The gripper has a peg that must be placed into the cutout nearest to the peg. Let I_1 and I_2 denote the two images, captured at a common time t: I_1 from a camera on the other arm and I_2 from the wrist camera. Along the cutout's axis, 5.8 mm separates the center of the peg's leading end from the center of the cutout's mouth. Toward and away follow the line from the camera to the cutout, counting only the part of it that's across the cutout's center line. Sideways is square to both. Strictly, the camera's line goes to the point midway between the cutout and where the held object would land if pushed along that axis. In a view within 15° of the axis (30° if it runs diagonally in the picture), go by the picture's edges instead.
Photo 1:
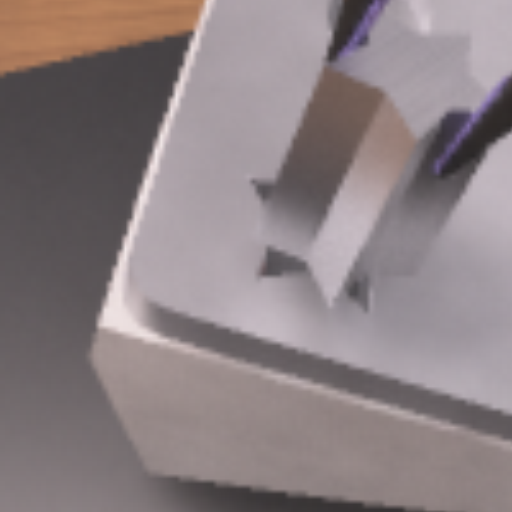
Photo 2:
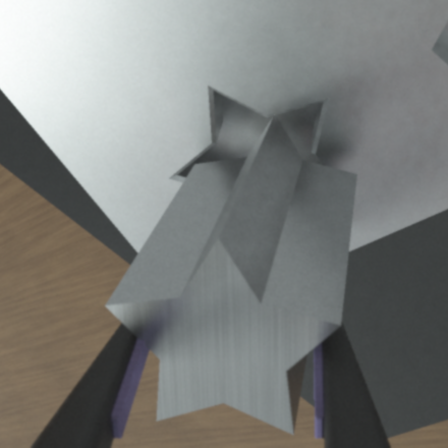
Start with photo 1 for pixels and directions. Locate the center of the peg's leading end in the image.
[335, 237]
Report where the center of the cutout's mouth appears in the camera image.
[330, 228]
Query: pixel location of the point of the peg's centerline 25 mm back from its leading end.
[369, 167]
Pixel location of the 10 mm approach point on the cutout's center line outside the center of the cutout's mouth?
[342, 206]
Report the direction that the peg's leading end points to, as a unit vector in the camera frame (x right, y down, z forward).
[-0.34, 0.57, 0.75]
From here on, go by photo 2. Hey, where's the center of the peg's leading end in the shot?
[275, 193]
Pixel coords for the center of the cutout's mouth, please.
[262, 163]
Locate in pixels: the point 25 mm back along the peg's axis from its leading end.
[256, 248]
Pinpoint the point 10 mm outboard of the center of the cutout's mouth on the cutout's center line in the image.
[258, 186]
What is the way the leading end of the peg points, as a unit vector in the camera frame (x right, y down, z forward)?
[0.12, -0.31, 0.94]
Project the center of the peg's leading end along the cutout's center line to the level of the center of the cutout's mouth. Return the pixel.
[277, 179]
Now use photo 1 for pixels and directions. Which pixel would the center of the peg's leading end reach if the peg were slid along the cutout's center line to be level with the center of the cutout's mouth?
[328, 249]
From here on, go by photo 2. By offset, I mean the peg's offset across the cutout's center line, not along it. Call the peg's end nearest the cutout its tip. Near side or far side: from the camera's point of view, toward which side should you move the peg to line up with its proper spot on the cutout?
Near side
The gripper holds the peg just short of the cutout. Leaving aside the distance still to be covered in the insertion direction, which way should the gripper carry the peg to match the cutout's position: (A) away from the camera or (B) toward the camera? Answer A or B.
B
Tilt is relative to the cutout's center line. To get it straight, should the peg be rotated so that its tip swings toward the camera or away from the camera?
Toward the camera
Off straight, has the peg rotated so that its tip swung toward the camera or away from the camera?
Away from the camera
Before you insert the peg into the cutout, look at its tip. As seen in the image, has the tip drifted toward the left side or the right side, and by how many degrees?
The right side, 5 degrees
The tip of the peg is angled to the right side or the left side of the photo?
It is angled to the right side.
